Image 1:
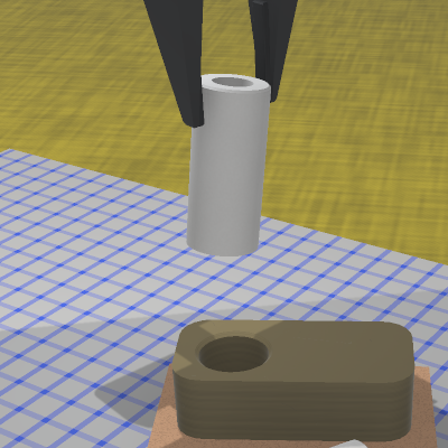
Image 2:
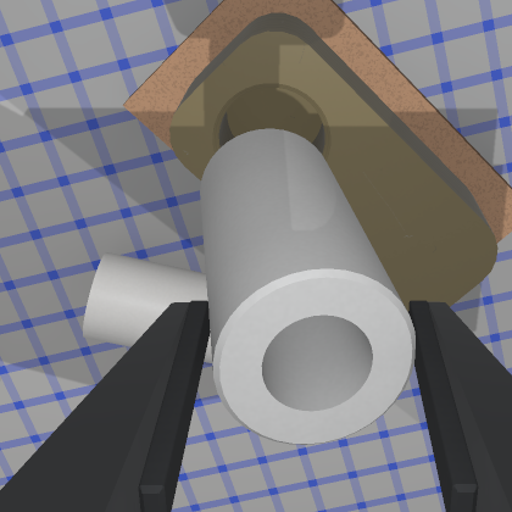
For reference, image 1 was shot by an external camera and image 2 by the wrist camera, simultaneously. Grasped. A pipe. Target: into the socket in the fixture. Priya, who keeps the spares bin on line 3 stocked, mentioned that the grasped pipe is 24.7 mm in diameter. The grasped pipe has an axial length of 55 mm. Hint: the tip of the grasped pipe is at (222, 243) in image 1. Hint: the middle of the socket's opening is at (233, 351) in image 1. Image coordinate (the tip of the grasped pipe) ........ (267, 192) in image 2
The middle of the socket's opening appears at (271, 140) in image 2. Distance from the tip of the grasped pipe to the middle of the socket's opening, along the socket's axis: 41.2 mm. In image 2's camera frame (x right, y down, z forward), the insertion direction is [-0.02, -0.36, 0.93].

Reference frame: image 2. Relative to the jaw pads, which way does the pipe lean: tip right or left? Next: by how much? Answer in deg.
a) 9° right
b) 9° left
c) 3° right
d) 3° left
b
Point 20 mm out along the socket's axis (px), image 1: (231, 302)
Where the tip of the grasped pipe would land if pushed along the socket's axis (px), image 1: (228, 346)

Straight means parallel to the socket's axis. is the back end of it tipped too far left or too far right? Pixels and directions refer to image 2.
right

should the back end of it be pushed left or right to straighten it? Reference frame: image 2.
left
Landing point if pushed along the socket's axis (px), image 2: (274, 124)
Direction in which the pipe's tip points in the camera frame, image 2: [-0.17, -0.35, 0.92]

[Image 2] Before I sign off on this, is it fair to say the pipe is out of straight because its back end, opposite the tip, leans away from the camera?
No

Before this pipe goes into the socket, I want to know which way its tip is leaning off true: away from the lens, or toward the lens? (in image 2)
Away from the lens
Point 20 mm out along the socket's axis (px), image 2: (268, 171)
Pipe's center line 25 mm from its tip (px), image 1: (226, 172)

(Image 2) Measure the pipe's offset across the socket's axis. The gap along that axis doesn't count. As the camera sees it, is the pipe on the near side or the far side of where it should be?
the near side
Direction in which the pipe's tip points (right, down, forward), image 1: [-0.10, 0.88, 0.47]
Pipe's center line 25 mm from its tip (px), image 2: (285, 252)

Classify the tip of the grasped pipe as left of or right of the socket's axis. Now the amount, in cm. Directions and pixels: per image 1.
0.2 cm left

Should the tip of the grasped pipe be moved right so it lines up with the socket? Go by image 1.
Yes
